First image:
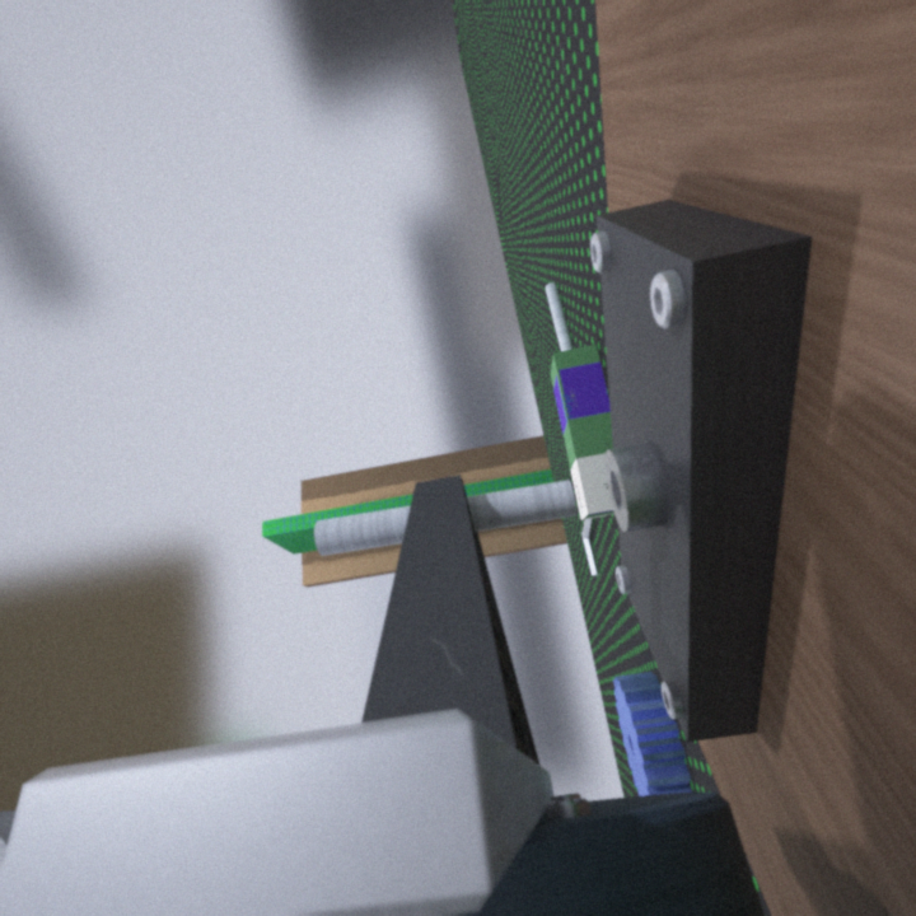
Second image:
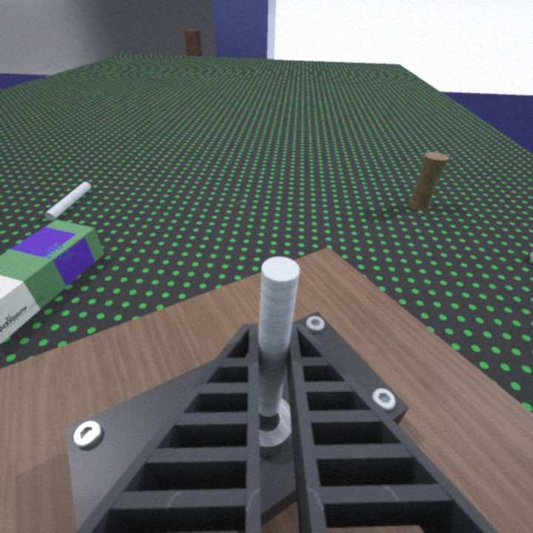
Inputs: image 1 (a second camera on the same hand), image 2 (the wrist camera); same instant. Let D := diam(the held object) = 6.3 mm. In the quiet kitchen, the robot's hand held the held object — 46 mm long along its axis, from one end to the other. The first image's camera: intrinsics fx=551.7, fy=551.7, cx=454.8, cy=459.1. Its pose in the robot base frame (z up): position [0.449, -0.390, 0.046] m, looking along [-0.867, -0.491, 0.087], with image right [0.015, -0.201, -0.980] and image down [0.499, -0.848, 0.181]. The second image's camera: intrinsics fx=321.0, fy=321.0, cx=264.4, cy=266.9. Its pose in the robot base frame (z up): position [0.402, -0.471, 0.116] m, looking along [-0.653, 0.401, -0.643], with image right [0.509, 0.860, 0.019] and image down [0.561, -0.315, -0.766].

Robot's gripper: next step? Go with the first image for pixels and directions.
It's lined up and straight, so guide it straight in.
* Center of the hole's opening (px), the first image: [615, 490]
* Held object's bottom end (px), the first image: [572, 497]
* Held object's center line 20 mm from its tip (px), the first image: [460, 515]
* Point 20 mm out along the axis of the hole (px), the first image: [502, 510]
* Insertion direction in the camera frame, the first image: [0.98, -0.18, -0.09]
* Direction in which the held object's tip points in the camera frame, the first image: [0.98, -0.17, -0.07]
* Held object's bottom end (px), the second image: [268, 404]
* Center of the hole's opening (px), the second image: [266, 418]
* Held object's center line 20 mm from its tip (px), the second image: [272, 358]
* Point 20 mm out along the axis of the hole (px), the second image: [268, 378]
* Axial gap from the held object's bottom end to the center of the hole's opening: 7.7 mm
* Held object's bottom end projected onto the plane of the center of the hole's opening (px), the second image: [267, 418]
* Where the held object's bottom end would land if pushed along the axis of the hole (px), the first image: [615, 490]
